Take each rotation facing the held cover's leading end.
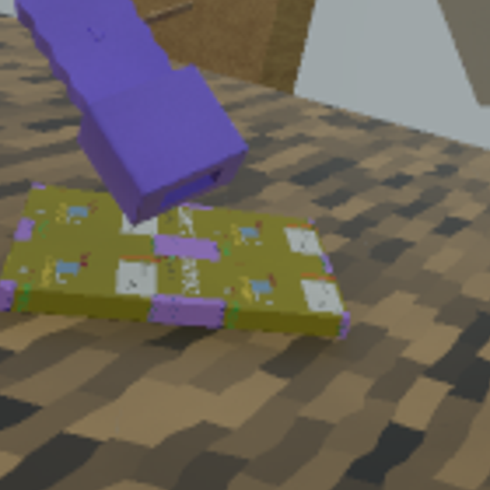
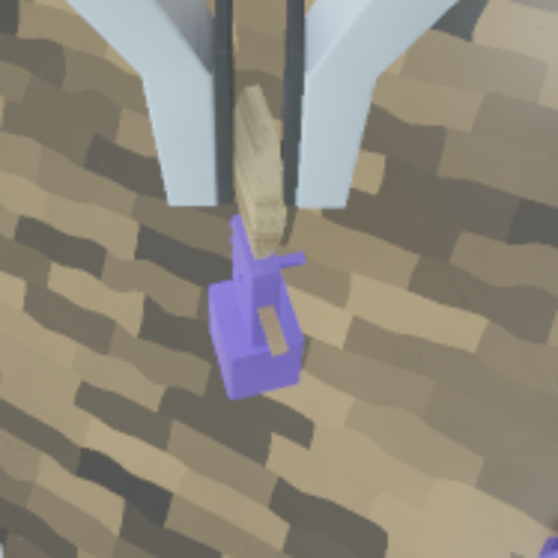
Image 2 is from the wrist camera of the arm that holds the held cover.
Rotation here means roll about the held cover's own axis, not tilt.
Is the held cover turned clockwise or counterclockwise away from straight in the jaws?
Clockwise
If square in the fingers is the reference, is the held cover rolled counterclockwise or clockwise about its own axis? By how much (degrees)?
16 degrees clockwise
